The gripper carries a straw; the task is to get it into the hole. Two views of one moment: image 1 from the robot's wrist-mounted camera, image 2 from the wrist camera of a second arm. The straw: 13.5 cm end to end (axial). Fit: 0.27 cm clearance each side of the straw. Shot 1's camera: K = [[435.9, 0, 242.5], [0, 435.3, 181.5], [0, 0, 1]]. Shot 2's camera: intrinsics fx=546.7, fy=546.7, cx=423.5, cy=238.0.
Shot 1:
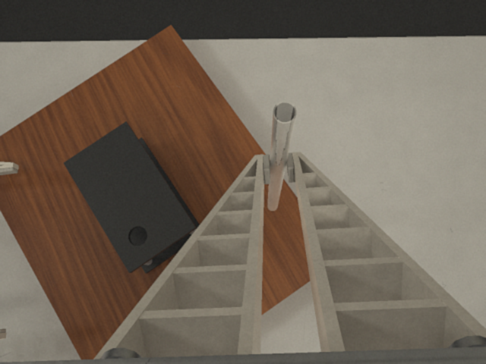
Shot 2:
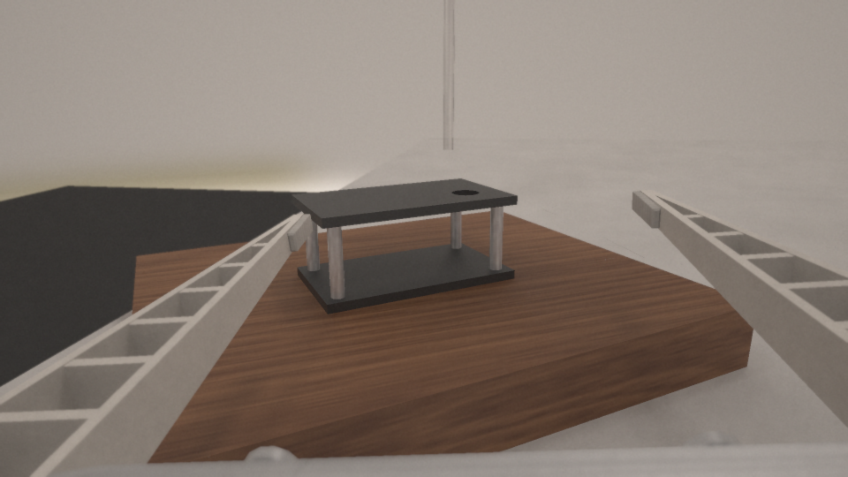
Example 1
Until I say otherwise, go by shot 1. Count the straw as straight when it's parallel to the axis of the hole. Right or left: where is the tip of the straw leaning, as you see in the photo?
left
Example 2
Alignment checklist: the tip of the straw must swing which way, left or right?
right
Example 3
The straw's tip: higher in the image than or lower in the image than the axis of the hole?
Higher
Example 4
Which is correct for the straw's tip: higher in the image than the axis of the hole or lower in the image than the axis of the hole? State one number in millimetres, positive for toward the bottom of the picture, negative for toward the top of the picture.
-14.7
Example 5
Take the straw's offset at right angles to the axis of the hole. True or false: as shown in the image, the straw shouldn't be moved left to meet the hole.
False
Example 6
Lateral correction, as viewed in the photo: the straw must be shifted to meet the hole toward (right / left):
Left
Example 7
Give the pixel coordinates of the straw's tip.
(272, 205)
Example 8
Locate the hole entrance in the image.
(137, 236)
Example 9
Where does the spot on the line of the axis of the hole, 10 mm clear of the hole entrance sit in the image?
(131, 234)
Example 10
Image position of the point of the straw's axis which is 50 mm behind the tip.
(275, 186)
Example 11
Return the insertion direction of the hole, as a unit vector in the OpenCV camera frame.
[0.08, 0.21, 0.97]
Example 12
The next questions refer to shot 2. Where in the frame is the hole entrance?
(465, 192)
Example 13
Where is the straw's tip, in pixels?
(448, 149)
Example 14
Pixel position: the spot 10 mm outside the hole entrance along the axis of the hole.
(465, 167)
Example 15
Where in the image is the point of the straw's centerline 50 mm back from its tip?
(449, 48)
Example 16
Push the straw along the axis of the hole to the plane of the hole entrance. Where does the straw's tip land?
(448, 164)
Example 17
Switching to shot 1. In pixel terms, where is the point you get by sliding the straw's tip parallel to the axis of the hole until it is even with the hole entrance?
(272, 208)
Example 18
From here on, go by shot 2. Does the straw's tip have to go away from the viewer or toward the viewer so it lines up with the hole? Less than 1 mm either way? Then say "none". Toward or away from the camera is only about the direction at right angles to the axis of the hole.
Toward
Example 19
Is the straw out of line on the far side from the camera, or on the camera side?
On the far side from the camera, 75.7 mm.
